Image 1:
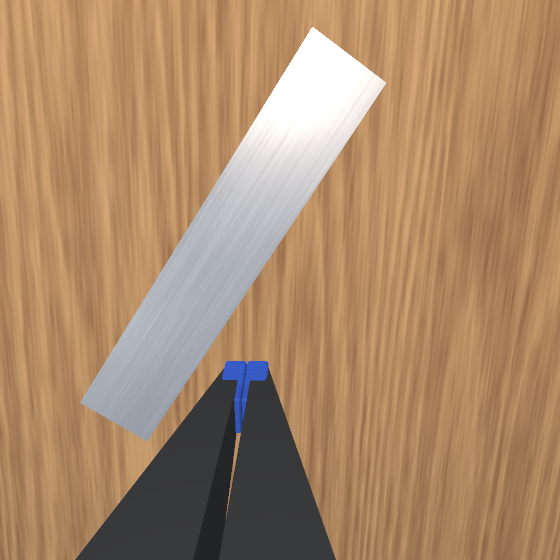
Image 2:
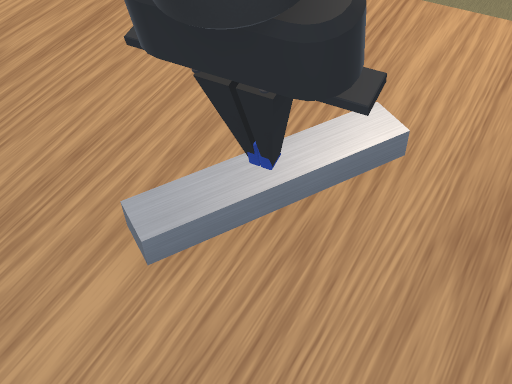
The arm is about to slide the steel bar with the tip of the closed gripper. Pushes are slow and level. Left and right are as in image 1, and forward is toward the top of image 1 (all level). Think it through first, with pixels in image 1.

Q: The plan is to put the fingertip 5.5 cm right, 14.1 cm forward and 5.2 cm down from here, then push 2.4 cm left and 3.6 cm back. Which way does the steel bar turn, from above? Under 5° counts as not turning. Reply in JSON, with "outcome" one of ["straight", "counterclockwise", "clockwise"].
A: Center of mass: (225, 252)
Path: (385, 4) to (326, 96)
The line of the push goes through the center of mass.
That leaves almost no lever to turn it.
Answer: {"outcome": "straight"}
